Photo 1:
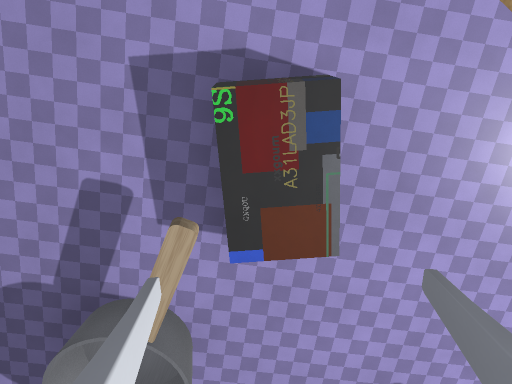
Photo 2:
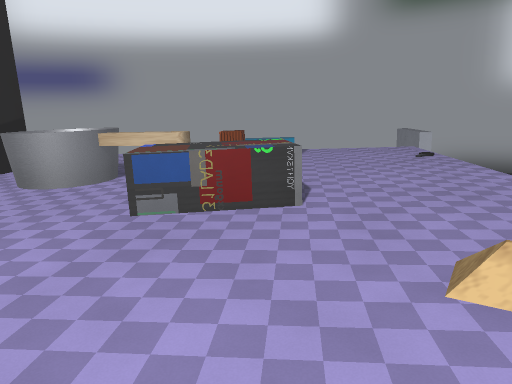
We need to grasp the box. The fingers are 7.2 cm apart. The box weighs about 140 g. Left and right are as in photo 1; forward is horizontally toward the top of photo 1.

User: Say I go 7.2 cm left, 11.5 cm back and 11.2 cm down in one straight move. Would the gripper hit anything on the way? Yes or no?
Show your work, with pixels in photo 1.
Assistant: Path of the gripper's tip: (291, 282) to (157, 335)
Height above the table: 22.0 cm to 10.8 cm
Nothing is in the way.
Answer: No
